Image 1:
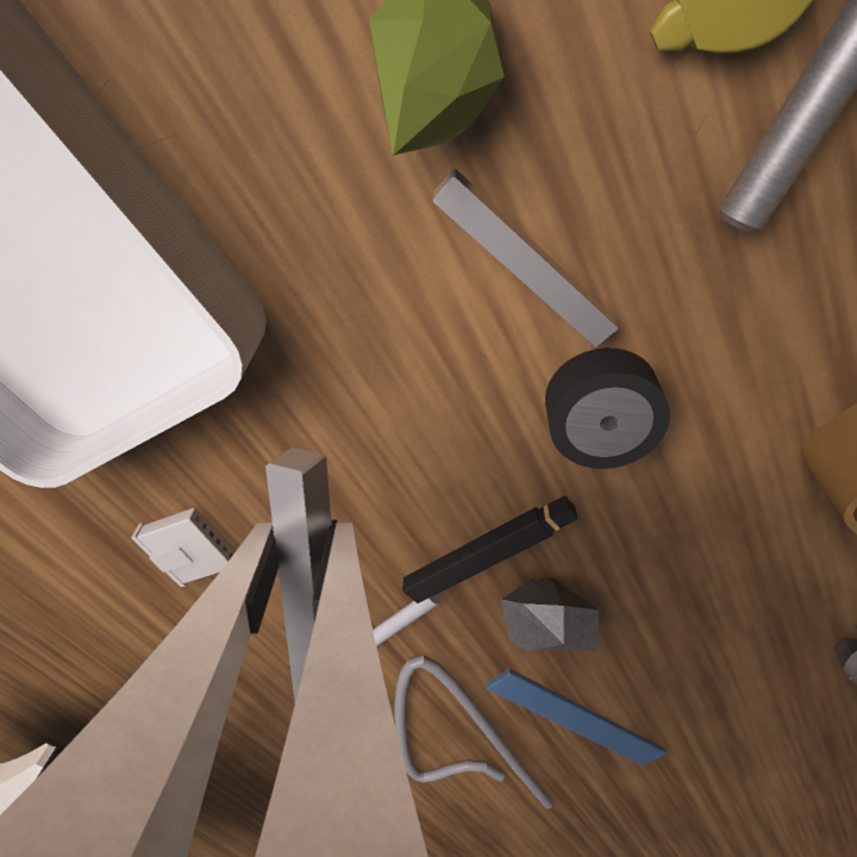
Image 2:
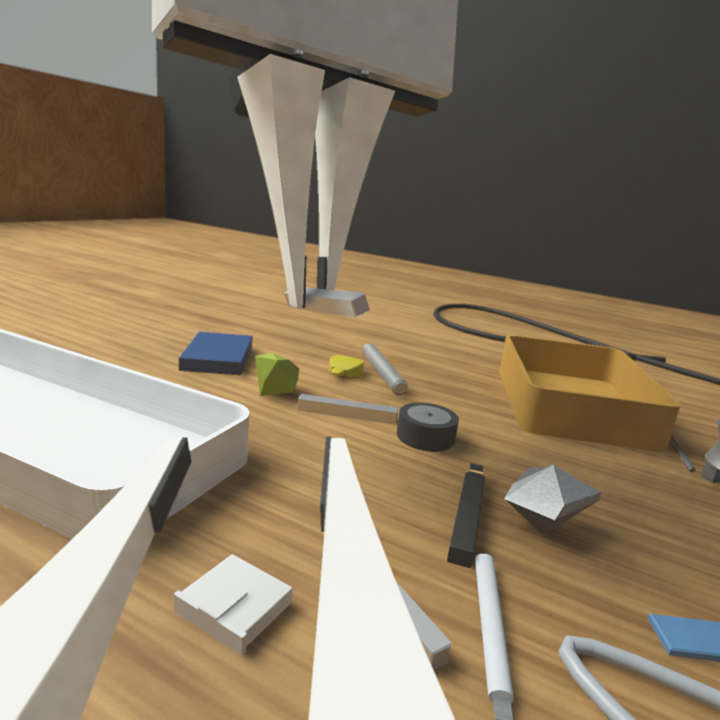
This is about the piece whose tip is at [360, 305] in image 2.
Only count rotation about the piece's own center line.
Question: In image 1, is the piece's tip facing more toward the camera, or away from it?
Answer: away
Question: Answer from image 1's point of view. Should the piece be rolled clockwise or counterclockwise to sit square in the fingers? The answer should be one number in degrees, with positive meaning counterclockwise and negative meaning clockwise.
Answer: 25
